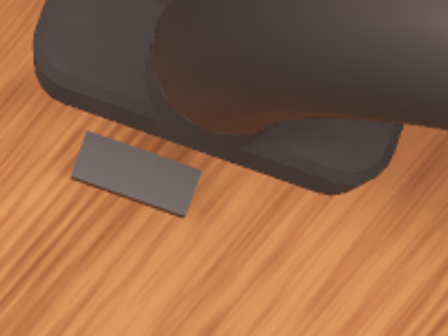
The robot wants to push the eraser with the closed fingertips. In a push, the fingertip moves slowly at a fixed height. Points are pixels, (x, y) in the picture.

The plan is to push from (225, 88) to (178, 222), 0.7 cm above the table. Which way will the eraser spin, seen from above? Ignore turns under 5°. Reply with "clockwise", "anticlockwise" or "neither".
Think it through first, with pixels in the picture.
In the picture, it goes mostly down.
The center of mass is at (135, 174).
The push's line passes right of the center of mass.
Pushing down, right of the center of mass, turns it clockwise.
Answer: clockwise
